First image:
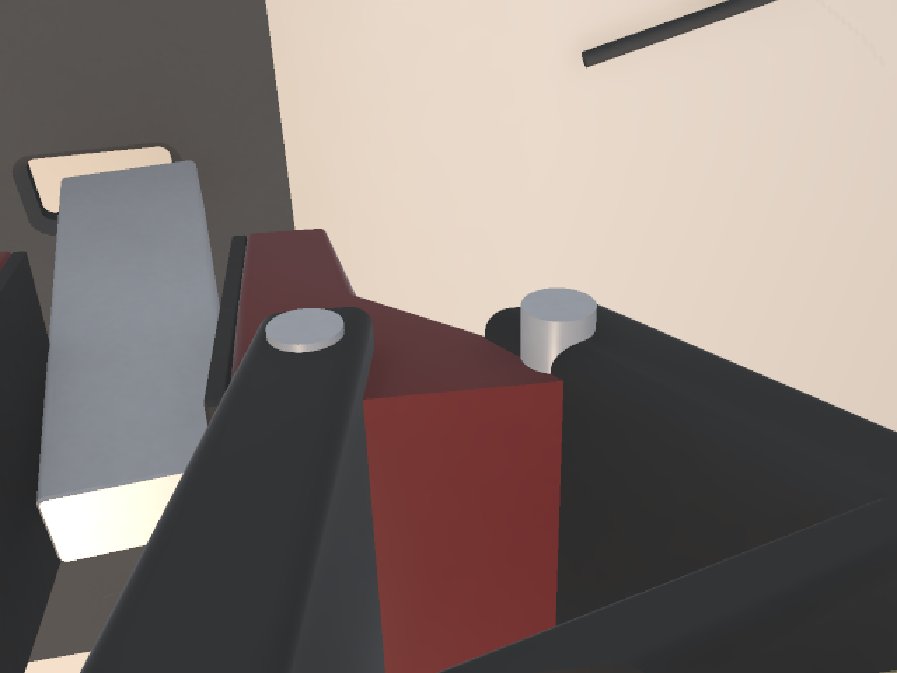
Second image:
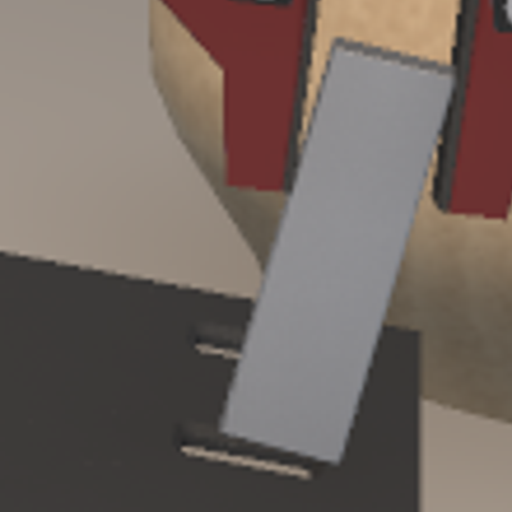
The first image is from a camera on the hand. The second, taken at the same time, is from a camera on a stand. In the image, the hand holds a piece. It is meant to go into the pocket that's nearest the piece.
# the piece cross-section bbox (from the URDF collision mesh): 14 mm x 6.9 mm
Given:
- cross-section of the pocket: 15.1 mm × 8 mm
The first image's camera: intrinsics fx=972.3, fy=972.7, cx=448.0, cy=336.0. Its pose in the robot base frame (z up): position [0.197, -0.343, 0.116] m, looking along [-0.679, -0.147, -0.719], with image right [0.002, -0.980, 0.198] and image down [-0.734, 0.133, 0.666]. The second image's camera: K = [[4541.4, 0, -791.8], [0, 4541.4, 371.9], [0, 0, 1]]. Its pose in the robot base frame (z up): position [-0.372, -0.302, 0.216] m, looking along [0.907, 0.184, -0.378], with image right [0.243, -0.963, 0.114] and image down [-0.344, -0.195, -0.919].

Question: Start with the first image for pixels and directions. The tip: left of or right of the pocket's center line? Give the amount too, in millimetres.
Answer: 3.2 mm right
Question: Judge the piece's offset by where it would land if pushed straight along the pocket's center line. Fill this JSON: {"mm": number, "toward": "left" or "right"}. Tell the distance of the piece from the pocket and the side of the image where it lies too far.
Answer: {"mm": 3.2, "toward": "right"}
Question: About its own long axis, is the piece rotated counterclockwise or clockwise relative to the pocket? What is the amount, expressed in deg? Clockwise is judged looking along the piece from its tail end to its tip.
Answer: 0°
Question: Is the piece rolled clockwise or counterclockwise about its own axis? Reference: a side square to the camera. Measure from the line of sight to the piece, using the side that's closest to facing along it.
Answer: Counterclockwise
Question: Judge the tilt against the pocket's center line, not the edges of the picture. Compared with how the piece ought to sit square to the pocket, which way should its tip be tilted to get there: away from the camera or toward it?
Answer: Toward it
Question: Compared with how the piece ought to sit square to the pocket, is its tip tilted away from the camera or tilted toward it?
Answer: Away from the camera
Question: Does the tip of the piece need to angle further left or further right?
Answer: Further right
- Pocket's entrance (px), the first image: [104, 190]
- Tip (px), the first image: [134, 196]
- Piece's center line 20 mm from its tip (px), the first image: [139, 299]
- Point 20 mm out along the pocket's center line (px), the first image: [92, 307]
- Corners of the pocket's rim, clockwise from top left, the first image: [21, 166], [168, 151], [181, 212], [43, 227]
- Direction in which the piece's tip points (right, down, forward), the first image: [-0.27, -0.59, 0.76]
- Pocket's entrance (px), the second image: [248, 449]
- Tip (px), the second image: [280, 441]
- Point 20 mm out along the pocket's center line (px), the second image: [283, 290]
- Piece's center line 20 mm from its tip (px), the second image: [327, 281]
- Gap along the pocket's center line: 1.7 mm
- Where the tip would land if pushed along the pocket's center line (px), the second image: [277, 454]
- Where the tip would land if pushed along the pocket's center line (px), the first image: [135, 187]
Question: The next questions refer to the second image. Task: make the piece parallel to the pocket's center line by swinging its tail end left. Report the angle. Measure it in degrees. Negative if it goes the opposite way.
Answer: 4
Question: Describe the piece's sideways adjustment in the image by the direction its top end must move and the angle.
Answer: Left, 4°
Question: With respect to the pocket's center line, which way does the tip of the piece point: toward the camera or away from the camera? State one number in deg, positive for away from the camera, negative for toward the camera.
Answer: -5
